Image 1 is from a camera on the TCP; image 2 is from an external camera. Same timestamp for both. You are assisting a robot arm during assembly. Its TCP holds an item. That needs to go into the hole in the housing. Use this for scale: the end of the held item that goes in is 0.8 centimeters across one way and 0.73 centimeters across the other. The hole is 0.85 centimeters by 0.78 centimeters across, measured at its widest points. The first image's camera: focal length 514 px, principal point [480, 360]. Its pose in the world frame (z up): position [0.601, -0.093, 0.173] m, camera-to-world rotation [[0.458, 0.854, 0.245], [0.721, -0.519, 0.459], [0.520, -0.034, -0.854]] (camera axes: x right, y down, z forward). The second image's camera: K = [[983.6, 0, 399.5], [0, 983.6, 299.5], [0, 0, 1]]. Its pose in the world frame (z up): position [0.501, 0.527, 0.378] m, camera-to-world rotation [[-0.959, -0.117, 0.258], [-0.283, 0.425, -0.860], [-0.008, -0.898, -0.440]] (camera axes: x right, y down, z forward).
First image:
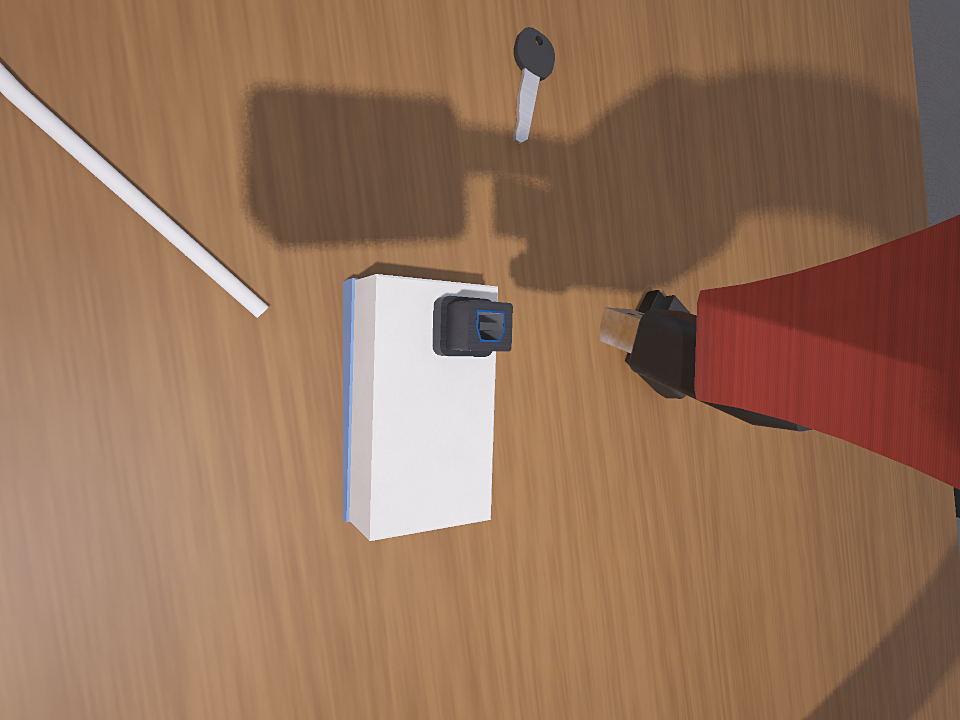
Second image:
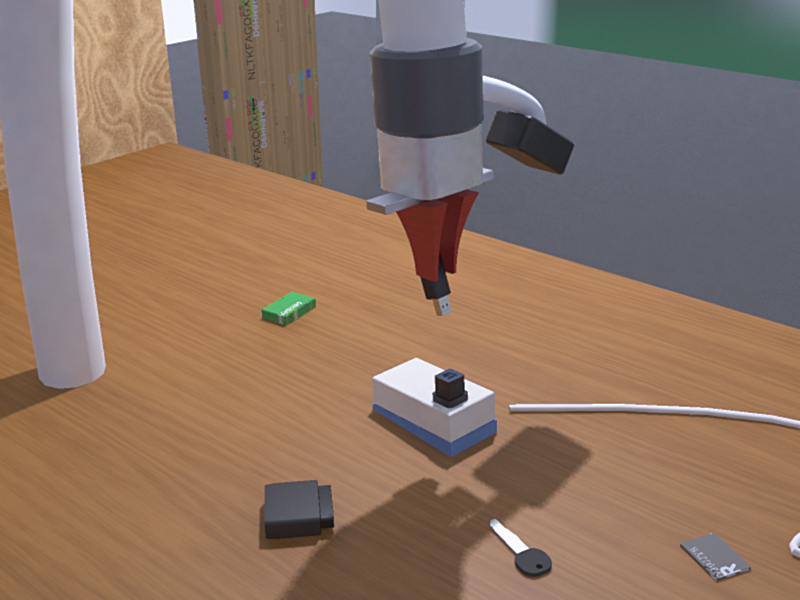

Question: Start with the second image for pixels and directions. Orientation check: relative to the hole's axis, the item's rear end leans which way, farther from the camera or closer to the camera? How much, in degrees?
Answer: farther, 11°
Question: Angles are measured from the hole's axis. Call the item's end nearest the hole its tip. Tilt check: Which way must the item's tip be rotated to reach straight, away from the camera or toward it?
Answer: The tip must be rotated 11° away from the camera.
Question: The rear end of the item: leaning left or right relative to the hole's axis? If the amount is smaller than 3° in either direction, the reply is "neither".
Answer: left
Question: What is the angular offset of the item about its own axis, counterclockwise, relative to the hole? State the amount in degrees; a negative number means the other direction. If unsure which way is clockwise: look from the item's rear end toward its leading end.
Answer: 1
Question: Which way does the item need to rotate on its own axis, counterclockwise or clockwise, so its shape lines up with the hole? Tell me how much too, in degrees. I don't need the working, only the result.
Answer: clockwise, 1°
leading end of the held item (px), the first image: [612, 324]
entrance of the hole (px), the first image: [490, 326]
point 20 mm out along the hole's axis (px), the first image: [533, 325]
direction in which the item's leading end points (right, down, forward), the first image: [-0.51, -0.32, 0.80]
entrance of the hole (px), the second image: [449, 375]
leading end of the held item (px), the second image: [443, 314]
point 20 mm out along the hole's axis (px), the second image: [448, 347]
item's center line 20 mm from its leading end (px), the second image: [435, 284]
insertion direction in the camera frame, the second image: [0.06, 0.92, 0.39]
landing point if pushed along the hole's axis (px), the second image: [446, 376]
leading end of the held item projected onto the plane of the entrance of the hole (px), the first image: [498, 327]
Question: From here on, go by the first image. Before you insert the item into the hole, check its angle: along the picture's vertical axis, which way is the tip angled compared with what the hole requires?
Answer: Up
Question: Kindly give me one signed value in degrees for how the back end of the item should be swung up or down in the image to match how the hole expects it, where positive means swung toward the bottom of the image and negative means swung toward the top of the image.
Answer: -16°
